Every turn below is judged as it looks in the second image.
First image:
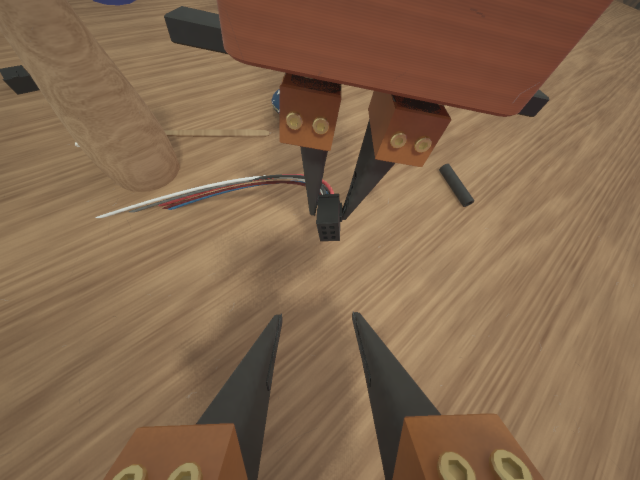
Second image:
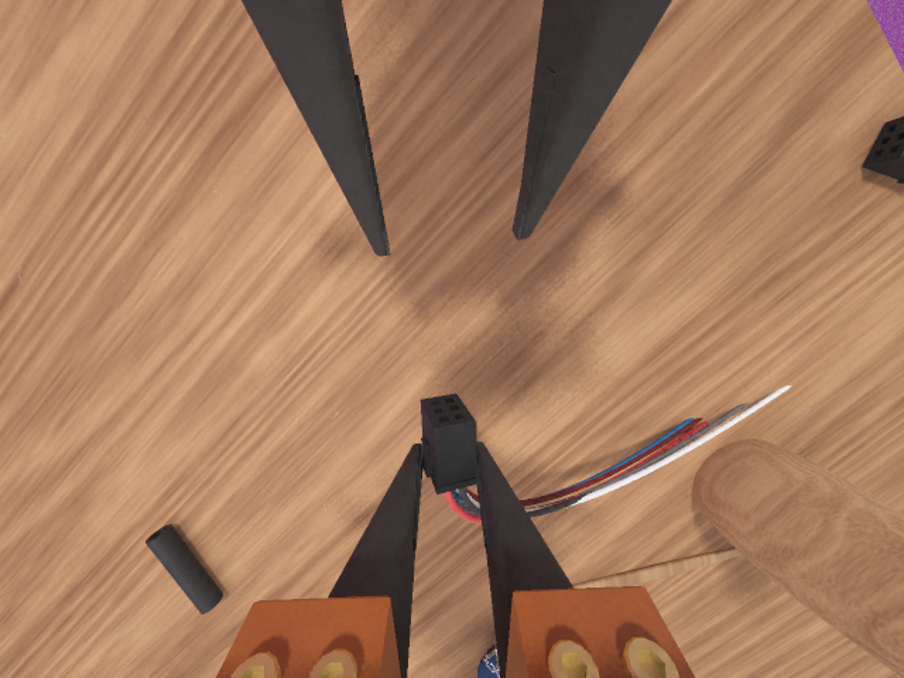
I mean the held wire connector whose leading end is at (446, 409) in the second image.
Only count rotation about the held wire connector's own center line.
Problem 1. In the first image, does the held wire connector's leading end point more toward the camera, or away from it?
Toward
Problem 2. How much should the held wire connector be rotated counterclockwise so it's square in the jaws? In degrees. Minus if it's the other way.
-16
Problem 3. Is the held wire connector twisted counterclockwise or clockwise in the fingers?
Counterclockwise
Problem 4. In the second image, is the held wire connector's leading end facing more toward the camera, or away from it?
Toward
